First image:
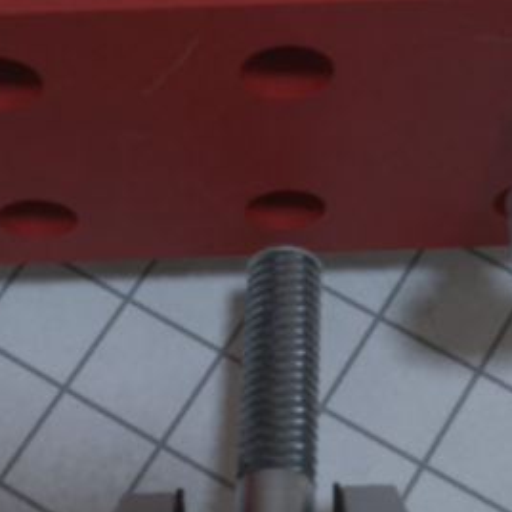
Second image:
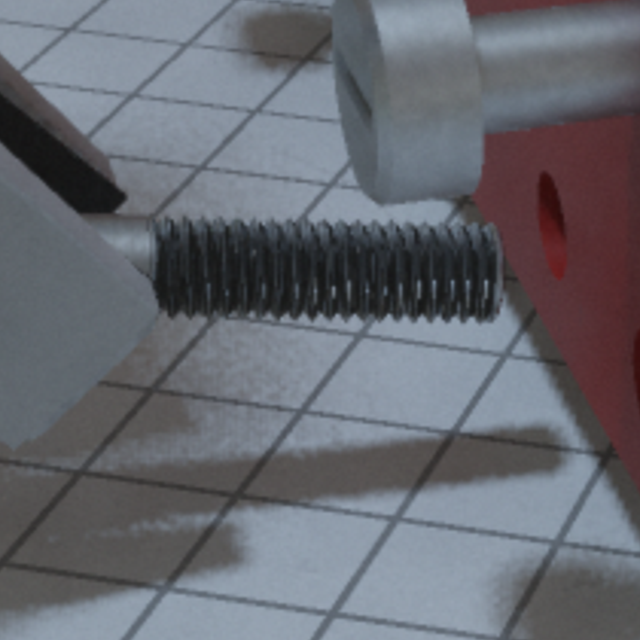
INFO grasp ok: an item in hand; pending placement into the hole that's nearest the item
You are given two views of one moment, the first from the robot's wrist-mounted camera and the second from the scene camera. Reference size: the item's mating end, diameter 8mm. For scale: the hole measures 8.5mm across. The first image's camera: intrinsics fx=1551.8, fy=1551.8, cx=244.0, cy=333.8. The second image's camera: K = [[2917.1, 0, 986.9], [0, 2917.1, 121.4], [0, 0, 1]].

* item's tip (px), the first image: (285, 264)
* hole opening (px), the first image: (285, 209)
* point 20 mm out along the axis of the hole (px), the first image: (293, 389)
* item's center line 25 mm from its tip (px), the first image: (276, 479)
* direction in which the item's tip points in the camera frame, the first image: [0.05, -0.85, 0.53]
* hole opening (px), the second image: (551, 225)
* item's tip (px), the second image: (494, 273)
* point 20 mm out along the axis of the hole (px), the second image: (291, 263)
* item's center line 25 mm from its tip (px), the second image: (161, 267)
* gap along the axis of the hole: 4.6 mm
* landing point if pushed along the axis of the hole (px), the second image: (551, 264)
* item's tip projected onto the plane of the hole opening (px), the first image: (283, 225)
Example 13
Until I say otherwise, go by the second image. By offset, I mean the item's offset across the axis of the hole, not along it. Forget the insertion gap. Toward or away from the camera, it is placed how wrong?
Too far away from the camera
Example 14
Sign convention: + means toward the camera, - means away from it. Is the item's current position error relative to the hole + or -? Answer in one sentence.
The error is -.
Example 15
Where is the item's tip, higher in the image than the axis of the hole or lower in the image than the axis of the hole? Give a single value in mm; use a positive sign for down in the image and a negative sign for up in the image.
3.0
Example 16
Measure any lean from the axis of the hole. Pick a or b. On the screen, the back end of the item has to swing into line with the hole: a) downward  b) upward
a
